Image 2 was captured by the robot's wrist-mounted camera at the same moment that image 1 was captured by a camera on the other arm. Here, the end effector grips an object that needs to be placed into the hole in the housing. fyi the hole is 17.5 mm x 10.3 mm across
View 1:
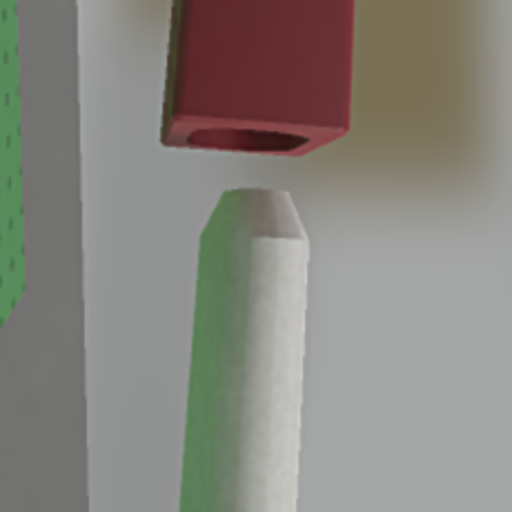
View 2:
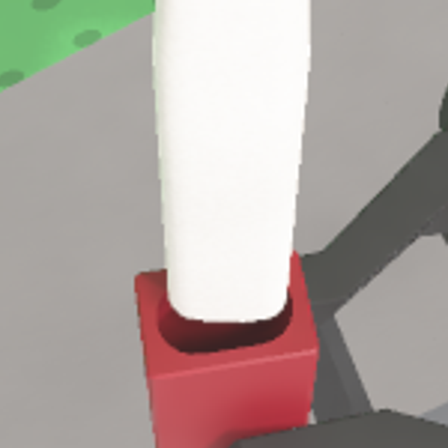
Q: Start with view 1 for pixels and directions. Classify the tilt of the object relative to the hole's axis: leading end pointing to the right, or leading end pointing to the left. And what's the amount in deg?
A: 0°

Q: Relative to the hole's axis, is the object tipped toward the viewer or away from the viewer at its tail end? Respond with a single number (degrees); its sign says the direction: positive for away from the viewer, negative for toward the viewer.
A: 0

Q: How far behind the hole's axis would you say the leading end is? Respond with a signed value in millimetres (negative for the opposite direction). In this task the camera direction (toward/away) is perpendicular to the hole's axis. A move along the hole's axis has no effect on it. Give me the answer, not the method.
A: 0.1

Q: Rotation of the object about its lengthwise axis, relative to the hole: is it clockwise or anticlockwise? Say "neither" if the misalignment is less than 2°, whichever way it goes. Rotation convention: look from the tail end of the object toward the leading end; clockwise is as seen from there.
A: Clockwise

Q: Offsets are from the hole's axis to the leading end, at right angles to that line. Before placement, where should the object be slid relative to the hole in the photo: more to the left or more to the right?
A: It should be slid more to the left.

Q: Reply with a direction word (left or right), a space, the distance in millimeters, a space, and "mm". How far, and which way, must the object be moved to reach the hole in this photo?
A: left 1.2 mm
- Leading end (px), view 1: [255, 191]
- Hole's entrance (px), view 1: [245, 141]
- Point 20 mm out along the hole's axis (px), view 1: [228, 381]
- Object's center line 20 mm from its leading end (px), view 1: [239, 438]
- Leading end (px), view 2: [227, 305]
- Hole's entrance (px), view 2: [224, 311]
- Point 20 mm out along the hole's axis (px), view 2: [224, 238]
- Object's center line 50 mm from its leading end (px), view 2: [230, 81]
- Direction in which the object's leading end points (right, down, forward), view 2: [0.00, 0.62, 0.78]
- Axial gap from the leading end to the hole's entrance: 4.4 mm
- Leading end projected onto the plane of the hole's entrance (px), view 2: [227, 319]
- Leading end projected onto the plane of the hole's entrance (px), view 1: [258, 142]

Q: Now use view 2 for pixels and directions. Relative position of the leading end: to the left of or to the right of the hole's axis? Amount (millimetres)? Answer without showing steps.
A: Right, 0.3 mm

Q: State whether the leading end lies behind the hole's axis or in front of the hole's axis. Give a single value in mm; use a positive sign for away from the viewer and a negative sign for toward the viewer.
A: -1.1

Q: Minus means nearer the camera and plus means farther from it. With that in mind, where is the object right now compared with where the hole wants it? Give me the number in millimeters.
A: -1.1 mm
